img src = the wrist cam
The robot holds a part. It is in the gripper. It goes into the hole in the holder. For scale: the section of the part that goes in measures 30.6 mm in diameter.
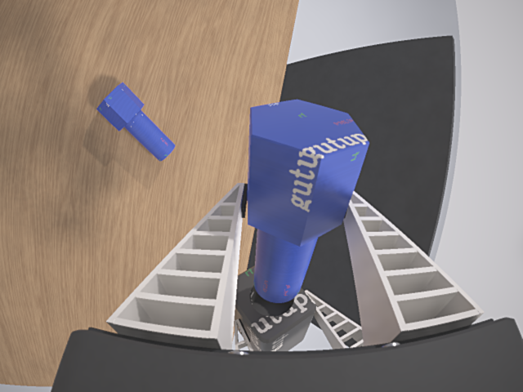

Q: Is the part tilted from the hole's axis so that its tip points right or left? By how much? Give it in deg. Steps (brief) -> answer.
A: Tip at (277, 281)
50 mm back along its center line: (287, 231)
If it were straight, that would be at (281, 232)
The difference has a component of 6.8 px right
At about 2.0 px/mm, that's 6.8 / 2.0 = 3.4 mm
Its rear end leans asin(3.4 / 50) = 4° that way, so its tip points left
=> left, 4°

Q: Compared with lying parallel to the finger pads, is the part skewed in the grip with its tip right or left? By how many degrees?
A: left, 4°

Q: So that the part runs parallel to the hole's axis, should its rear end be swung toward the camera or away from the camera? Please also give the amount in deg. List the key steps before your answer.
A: If it were straight, the part would be seen about 29° from end-on
It's seen about 31° from end-on
Its rear end leans 31 - 29 = 2° away from the camera, so its tip points toward the camera
=> toward, 2°

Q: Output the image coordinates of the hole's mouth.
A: (272, 296)

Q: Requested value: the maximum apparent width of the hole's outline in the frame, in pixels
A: 45 px

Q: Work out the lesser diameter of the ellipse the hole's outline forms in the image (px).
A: 39 px

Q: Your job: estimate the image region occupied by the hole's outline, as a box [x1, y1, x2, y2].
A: [249, 277, 294, 316]

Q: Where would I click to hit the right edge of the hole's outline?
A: (294, 297)

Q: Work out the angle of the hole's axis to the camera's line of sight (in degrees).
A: 26°

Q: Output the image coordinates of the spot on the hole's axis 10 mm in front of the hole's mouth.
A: (272, 289)

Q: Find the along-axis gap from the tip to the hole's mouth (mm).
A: 21.3 mm

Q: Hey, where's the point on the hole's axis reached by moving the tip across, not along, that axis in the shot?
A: (272, 281)

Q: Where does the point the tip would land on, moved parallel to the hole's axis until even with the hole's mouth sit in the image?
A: (276, 296)
